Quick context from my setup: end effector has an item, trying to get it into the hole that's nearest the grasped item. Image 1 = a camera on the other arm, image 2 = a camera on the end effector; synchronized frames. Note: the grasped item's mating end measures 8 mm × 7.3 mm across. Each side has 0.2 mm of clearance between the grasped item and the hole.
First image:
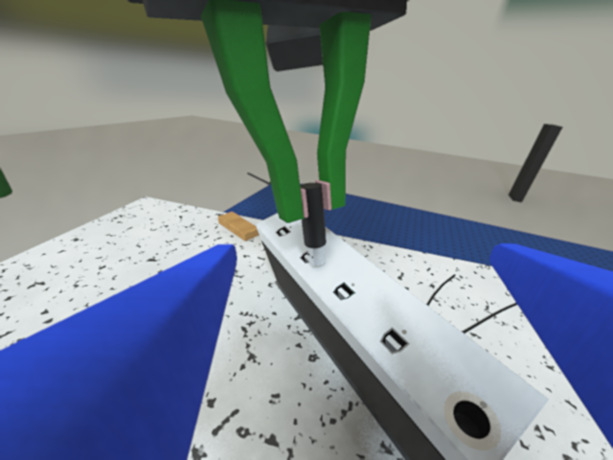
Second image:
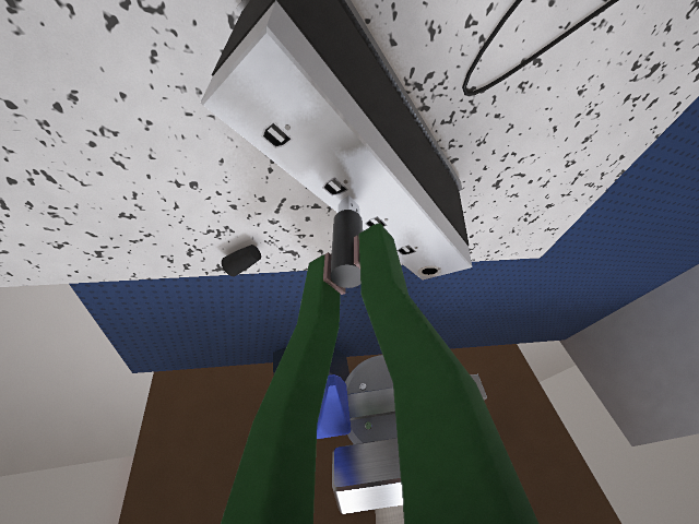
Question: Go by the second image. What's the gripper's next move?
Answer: Swing the item's back end 16° farther from the camera, pivoting on its tip. Move the item 6.8 mm left and 7.1 mm closer to the camera. Then push it straight in.
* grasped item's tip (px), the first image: (317, 262)
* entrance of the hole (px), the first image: (308, 257)
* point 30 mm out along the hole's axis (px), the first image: (298, 217)
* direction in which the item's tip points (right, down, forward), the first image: [0.10, 0.91, 0.40]
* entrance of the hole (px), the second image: (334, 187)
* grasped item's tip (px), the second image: (348, 204)
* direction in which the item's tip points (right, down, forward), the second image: [0.00, -0.72, 0.70]
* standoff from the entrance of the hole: 3.1 mm
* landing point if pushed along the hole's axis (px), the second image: (348, 199)
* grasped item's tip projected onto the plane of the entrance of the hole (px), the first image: (317, 266)
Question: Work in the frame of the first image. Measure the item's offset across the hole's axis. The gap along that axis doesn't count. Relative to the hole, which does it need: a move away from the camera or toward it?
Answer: away
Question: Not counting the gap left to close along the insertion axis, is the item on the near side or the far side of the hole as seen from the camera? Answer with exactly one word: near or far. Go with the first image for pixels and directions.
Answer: near
